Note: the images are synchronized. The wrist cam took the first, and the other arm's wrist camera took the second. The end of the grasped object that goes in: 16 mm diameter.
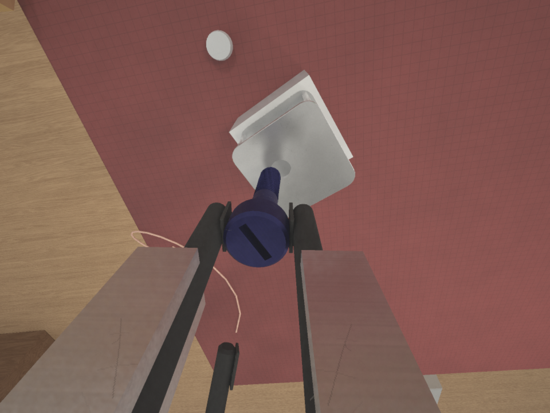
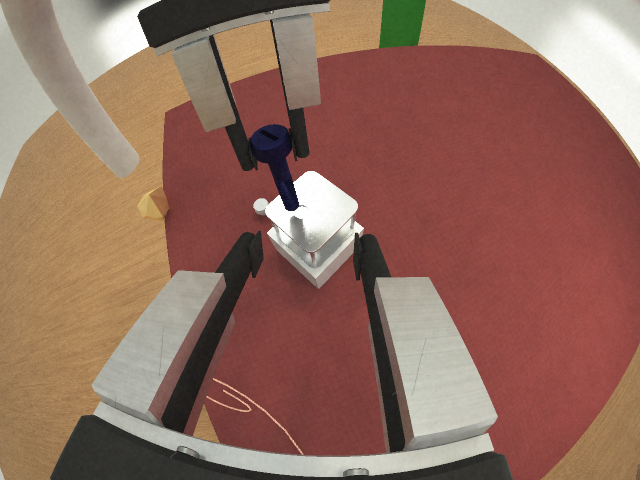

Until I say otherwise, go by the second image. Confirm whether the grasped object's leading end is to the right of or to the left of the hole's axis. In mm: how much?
Left, 8 mm
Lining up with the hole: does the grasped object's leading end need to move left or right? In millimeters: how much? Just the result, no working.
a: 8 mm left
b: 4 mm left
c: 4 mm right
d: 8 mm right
d
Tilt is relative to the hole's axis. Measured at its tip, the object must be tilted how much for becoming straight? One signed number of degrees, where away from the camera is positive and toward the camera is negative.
+6°
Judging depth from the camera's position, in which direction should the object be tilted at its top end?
Toward the camera's position
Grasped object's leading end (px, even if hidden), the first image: (270, 176)
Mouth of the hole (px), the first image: (280, 169)
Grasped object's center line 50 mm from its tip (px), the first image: (264, 204)
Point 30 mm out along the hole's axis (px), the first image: (280, 186)
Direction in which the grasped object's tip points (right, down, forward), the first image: [0.06, -0.44, 0.90]
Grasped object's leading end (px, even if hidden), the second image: (292, 205)
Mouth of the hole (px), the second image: (301, 211)
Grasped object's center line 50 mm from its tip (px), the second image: (280, 171)
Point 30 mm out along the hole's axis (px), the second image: (297, 196)
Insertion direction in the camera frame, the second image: [0.05, 0.39, 0.92]
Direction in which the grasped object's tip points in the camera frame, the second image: [0.11, 0.47, 0.88]
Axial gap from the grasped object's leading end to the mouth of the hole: 15 mm
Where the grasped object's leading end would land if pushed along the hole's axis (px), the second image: (294, 212)
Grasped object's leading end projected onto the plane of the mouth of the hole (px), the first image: (271, 168)
